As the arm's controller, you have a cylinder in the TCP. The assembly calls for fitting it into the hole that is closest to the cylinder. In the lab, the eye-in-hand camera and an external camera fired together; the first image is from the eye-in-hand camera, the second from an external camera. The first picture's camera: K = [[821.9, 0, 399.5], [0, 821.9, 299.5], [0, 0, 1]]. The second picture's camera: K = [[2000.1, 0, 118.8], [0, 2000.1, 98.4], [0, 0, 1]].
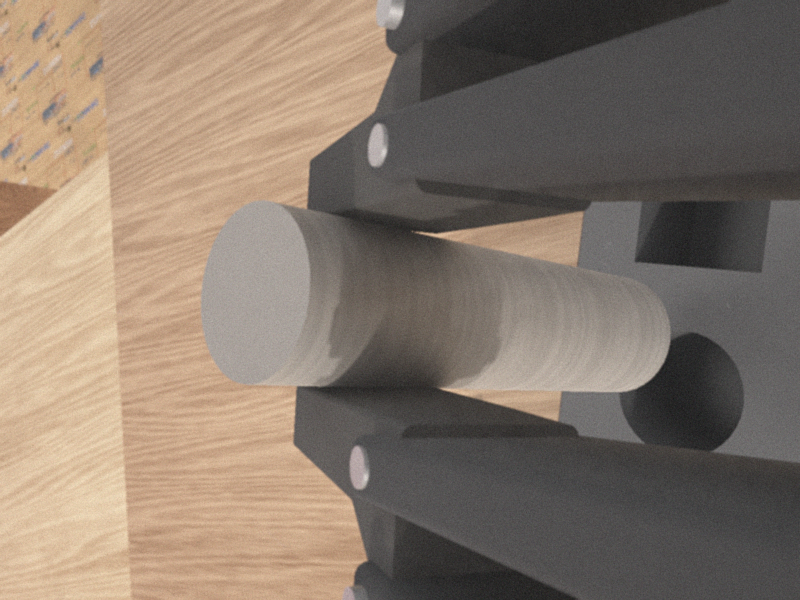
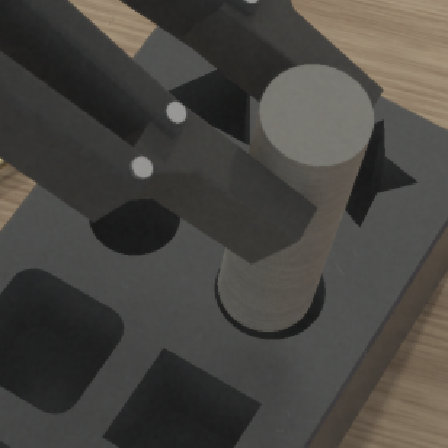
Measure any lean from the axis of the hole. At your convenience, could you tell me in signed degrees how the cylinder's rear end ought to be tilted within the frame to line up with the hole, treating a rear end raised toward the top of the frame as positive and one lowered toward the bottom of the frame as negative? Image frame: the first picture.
-3°
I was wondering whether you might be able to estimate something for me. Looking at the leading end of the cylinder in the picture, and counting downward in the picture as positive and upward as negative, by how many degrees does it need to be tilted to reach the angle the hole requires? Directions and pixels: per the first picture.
-3°
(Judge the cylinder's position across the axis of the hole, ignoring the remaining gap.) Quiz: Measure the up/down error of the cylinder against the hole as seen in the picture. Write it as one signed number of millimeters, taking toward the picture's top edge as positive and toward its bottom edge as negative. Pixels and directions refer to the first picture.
+13.6 mm
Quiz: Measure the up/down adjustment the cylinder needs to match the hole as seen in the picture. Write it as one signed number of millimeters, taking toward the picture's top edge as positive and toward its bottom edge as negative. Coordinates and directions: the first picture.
-13.6 mm
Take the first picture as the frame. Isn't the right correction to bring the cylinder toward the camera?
Yes
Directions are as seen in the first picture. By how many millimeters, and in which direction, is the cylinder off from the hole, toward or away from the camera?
1.7 mm away from the camera
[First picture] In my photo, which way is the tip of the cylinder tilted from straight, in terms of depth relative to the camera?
Toward the camera
